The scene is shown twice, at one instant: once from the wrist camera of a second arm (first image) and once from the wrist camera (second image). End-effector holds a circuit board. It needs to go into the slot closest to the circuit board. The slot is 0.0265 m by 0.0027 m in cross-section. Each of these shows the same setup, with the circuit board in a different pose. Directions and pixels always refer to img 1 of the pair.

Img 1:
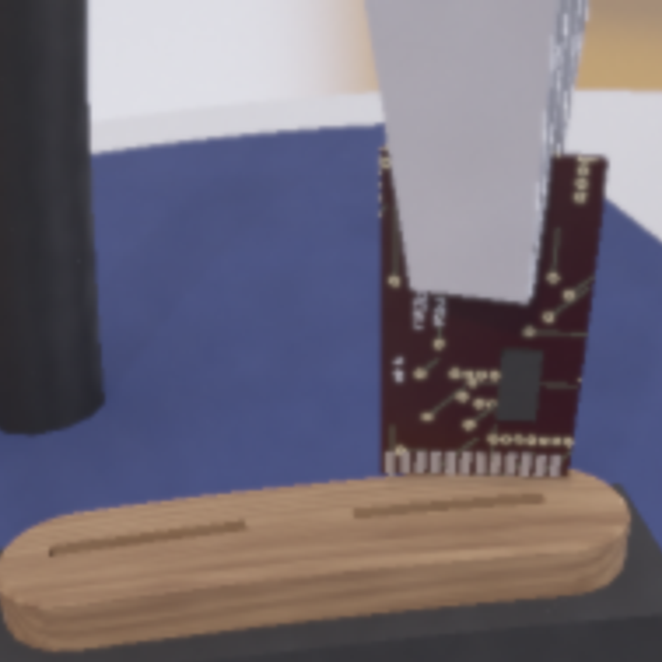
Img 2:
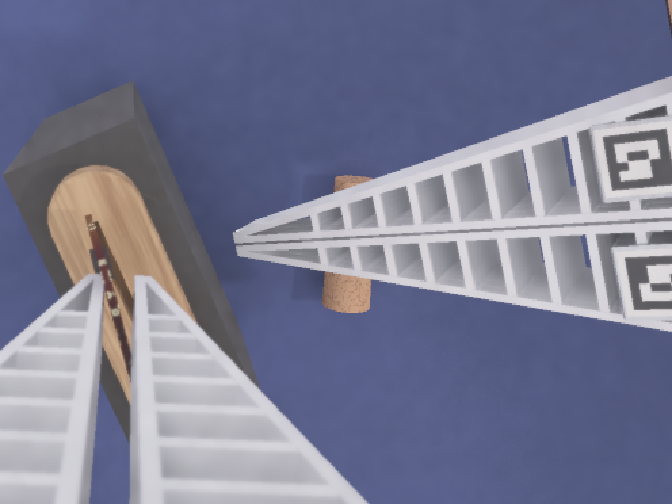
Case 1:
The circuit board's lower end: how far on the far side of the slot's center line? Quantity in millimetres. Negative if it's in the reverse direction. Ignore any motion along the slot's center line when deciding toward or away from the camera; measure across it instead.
2.4
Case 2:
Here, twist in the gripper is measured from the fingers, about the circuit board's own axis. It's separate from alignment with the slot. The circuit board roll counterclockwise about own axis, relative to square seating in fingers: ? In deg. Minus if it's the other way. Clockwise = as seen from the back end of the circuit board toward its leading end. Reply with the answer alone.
17
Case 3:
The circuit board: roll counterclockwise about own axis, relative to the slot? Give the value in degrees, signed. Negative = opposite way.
-9
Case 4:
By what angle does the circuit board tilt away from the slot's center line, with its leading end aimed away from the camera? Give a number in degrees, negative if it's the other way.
6
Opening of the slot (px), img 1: (450, 505)
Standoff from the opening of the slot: 3.8 mm

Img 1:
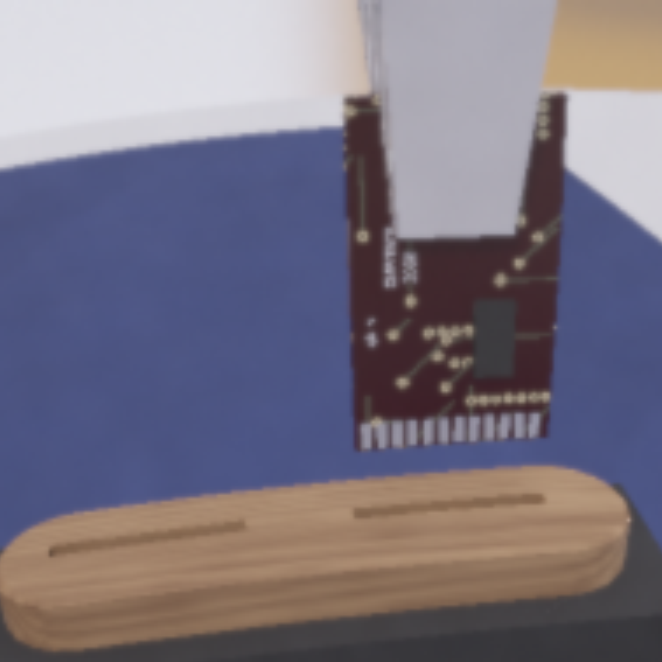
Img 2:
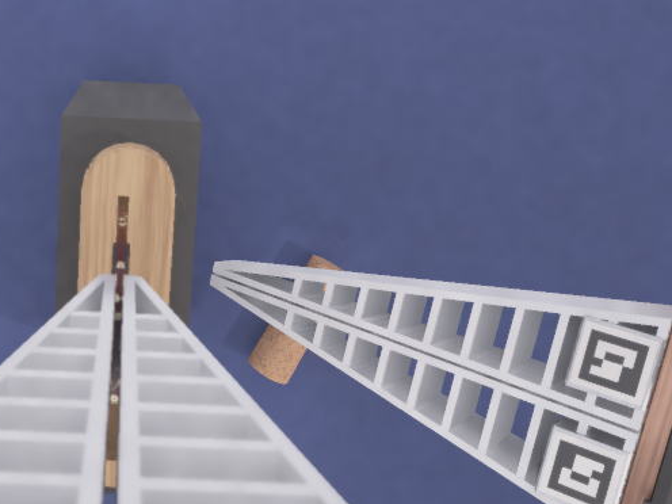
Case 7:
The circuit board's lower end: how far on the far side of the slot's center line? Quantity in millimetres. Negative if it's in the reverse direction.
0.0
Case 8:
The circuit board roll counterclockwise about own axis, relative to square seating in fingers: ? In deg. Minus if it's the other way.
0
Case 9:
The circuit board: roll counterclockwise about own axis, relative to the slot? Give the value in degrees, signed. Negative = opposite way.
0
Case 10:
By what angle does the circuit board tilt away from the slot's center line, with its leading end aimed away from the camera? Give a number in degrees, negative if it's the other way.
0
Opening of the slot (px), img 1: (450, 505)
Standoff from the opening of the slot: 9.8 mm

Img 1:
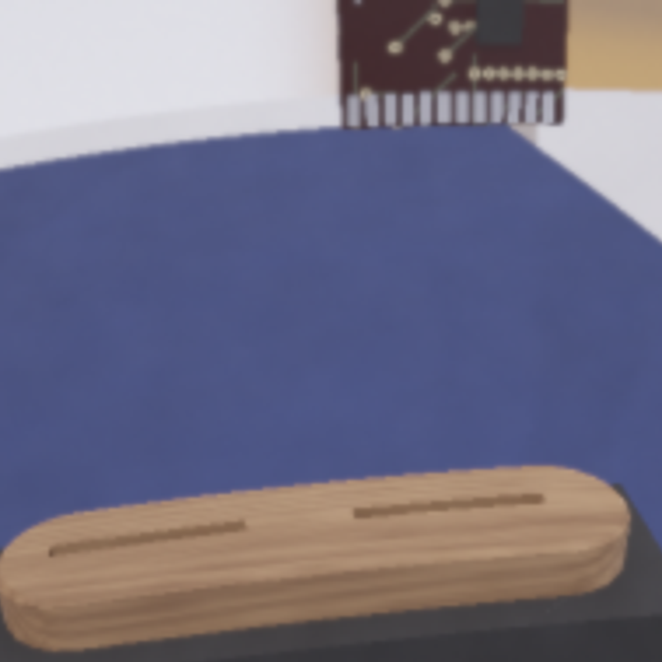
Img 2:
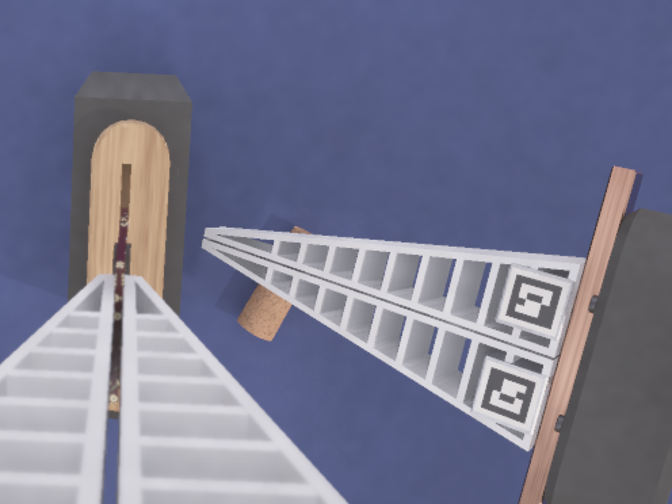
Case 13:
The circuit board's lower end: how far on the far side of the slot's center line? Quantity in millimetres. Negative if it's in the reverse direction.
-0.2
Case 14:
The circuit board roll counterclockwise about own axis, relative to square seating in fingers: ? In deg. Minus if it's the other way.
0
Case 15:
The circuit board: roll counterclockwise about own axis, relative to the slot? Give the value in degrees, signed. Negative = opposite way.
0
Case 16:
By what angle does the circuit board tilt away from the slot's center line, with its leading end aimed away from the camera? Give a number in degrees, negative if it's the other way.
0
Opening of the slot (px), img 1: (450, 505)
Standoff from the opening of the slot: 52.2 mm
